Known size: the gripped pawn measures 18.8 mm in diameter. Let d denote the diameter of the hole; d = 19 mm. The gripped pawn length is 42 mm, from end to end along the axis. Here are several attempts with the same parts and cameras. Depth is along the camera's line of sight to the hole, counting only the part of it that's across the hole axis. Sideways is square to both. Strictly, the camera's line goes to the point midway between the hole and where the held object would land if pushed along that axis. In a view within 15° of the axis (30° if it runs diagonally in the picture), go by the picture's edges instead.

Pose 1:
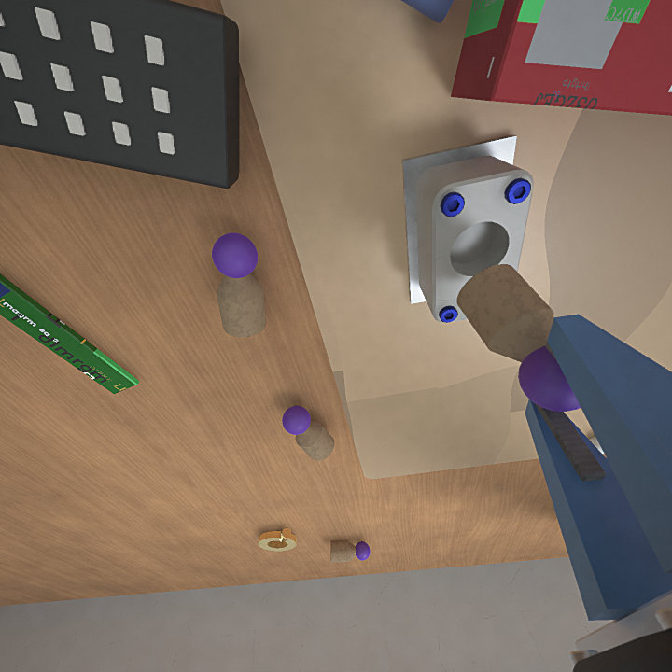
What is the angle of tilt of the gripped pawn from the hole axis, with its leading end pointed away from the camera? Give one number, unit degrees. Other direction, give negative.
-22
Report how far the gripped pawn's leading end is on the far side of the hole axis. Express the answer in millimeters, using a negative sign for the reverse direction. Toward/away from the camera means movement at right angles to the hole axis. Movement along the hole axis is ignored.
3
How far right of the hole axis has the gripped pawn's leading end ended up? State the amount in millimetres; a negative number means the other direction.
-6
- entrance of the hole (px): (479, 250)

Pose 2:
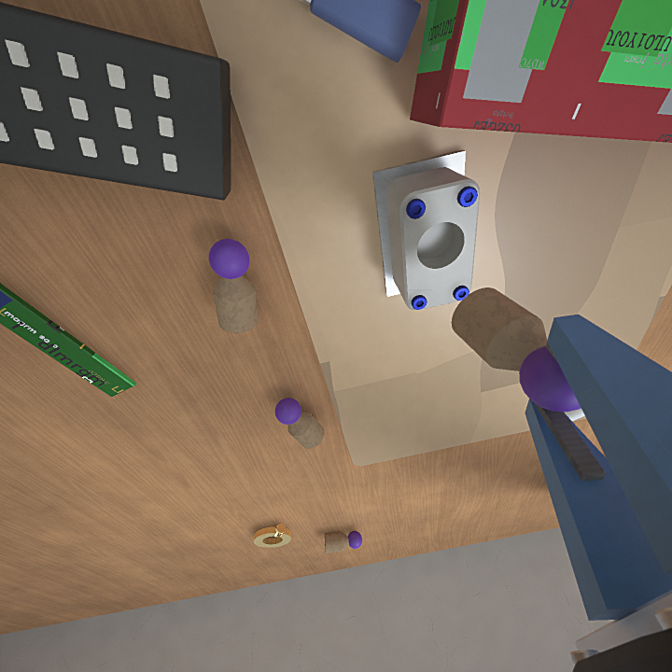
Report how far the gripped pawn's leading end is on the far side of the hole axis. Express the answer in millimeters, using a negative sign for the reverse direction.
9
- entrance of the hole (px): (440, 246)

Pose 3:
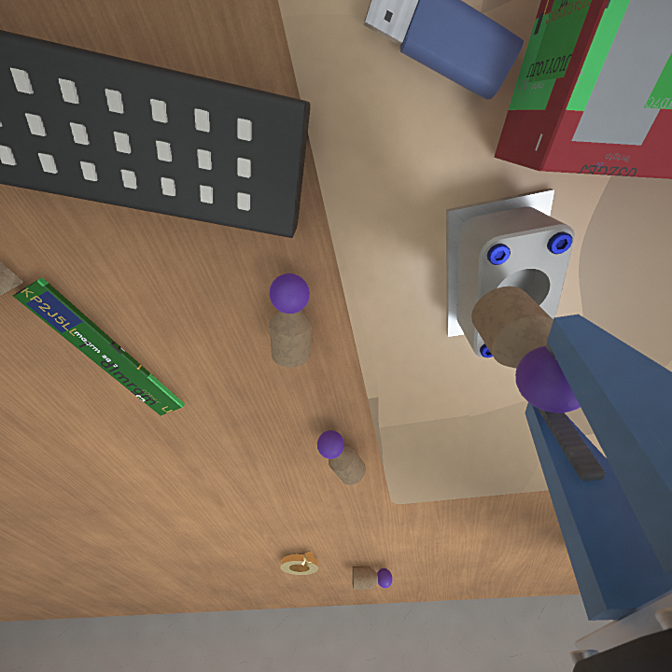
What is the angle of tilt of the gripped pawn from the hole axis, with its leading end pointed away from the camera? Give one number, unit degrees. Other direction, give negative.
0
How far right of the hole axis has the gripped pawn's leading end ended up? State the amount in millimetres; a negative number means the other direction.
-9
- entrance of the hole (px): (521, 293)

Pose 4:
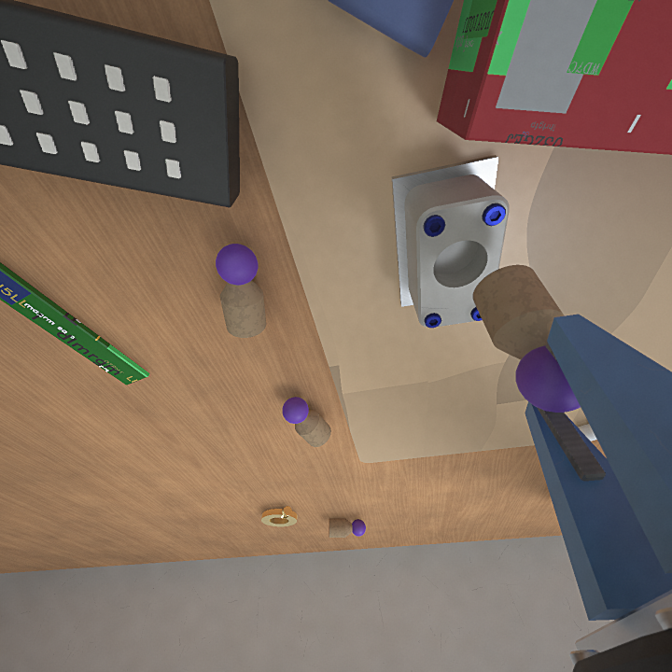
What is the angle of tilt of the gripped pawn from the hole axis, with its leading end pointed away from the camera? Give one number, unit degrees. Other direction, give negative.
-10
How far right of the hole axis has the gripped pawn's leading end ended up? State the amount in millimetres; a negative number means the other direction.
7
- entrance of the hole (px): (460, 265)

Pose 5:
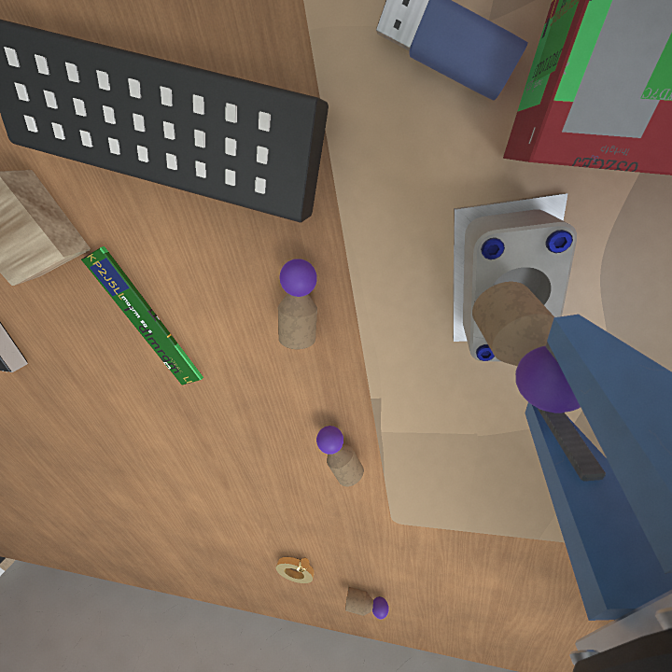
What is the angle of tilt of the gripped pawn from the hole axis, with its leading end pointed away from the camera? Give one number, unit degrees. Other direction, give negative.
-14
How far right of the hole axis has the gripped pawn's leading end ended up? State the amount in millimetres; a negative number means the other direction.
-7
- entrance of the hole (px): (519, 294)

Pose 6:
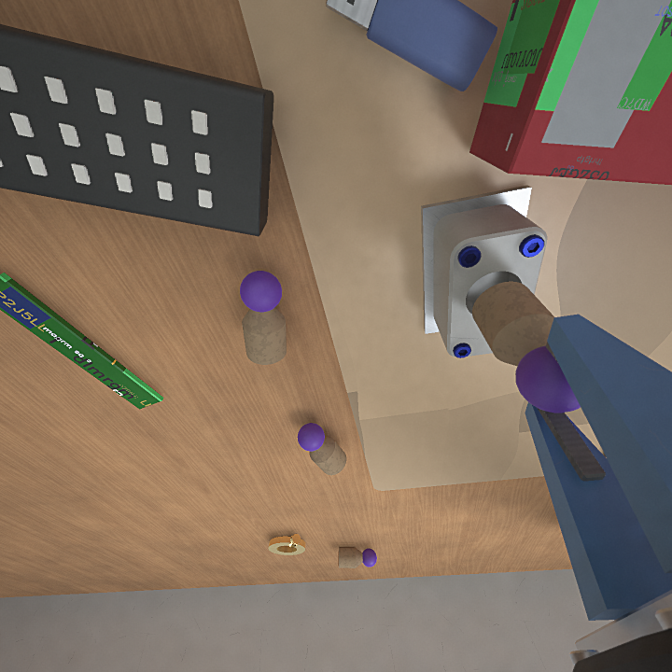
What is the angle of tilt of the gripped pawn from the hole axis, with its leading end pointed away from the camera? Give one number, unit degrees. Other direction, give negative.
0
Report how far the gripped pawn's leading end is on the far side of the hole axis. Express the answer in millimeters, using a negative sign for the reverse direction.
0
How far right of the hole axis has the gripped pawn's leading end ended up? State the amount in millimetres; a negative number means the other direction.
0
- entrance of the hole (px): (493, 295)

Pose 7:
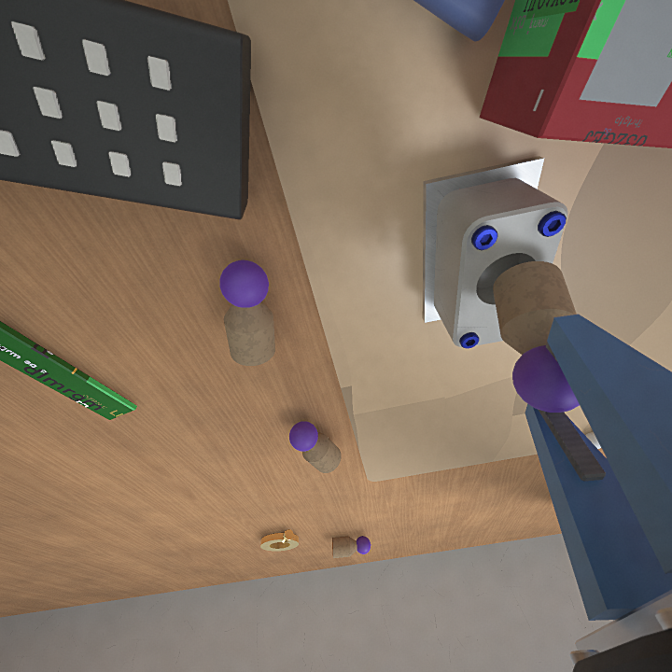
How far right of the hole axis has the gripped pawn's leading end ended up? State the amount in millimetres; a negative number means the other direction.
3
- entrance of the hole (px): (506, 280)

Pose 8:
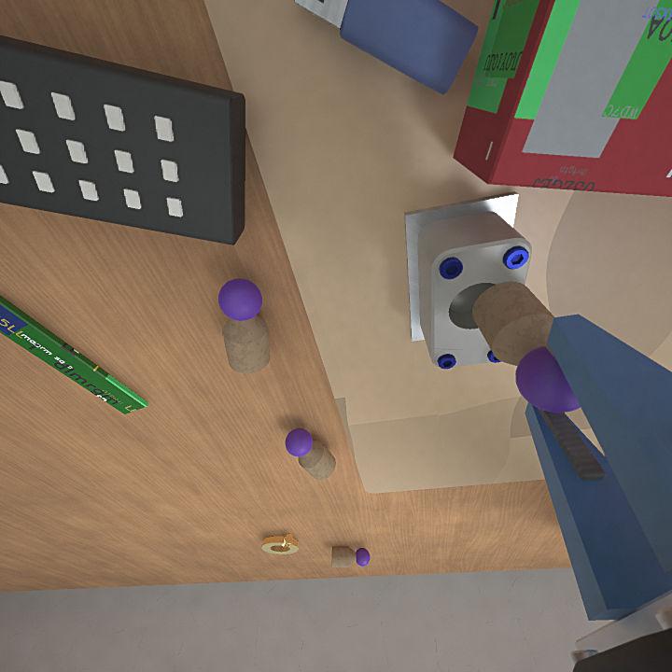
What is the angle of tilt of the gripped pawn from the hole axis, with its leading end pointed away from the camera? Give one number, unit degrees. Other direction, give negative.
1
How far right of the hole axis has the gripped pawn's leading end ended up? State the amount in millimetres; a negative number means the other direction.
6
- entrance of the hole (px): (477, 307)
